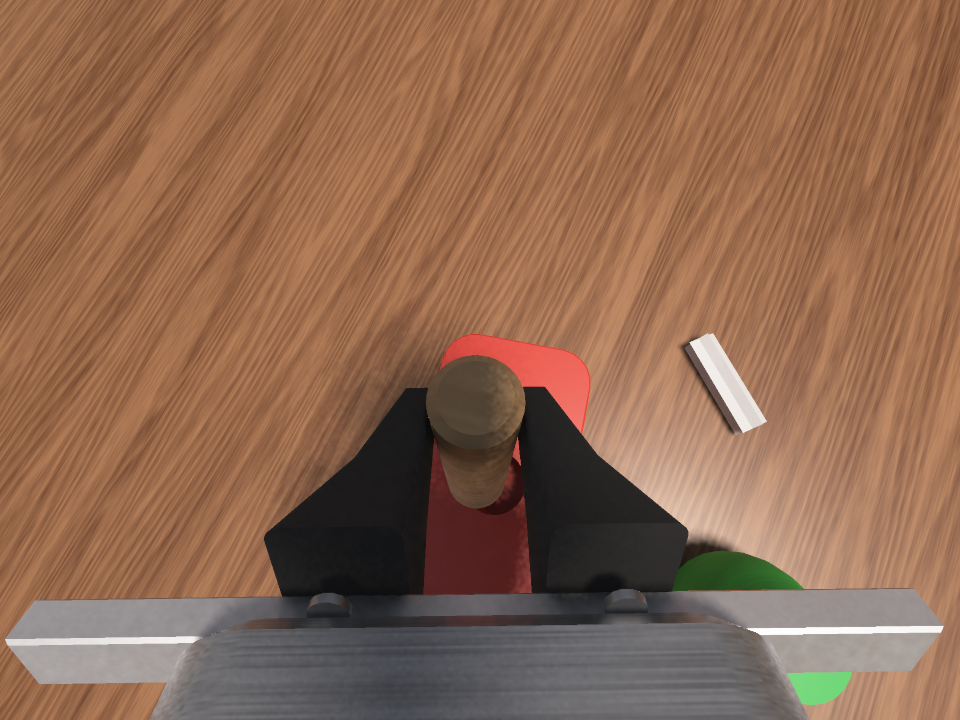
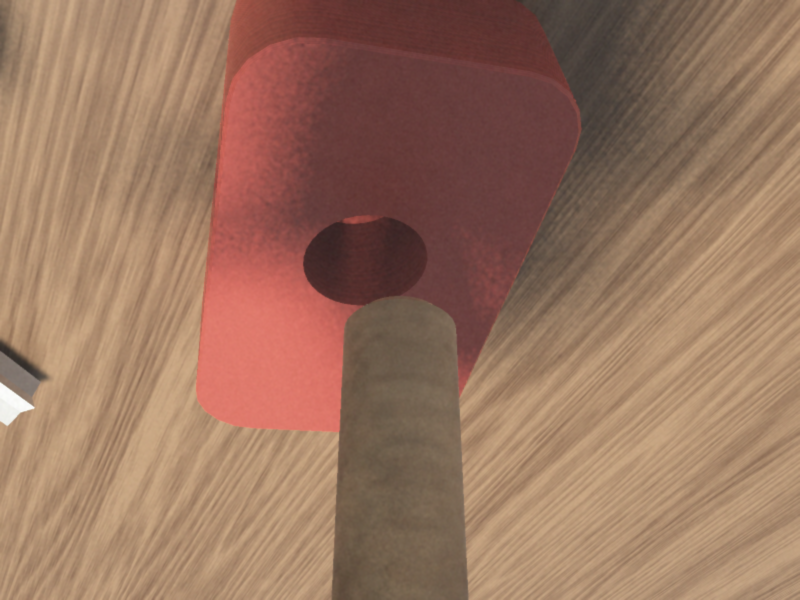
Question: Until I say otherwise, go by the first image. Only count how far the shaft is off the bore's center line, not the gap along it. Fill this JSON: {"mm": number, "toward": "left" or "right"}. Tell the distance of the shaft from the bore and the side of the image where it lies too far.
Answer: {"mm": 4.3, "toward": "left"}
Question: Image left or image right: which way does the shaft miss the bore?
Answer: Image left
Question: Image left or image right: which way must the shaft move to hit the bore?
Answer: Image right
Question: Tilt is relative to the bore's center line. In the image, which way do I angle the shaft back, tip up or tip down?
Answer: Tip up
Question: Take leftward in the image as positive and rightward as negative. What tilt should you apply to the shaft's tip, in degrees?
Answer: -6°
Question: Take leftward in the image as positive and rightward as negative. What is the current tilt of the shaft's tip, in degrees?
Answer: 6°
